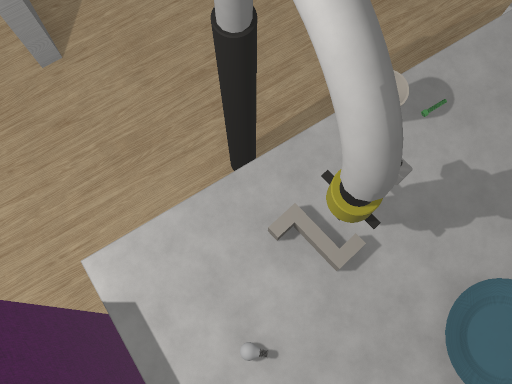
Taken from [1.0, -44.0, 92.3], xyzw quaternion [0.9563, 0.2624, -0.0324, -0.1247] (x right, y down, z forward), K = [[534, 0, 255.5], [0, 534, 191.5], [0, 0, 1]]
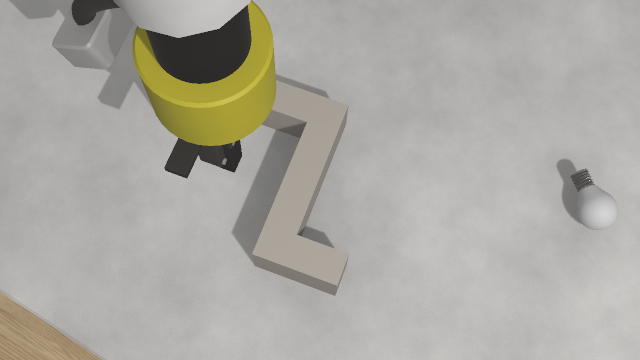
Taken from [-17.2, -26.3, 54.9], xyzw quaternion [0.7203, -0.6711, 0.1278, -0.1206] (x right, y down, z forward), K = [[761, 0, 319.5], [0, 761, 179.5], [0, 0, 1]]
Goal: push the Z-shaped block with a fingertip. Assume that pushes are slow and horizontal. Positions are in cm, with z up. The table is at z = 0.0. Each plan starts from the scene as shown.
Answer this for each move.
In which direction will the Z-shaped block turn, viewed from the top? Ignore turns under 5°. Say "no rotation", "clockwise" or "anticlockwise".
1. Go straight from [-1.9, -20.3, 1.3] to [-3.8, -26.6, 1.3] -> anticlockwise
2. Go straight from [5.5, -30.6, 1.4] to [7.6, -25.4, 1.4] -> anticlockwise
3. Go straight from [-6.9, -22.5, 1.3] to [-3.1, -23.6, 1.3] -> no rotation
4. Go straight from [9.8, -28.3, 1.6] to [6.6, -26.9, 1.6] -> no rotation
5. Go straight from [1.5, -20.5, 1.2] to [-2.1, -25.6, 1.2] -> anticlockwise
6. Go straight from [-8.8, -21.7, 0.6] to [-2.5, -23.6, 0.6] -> no rotation
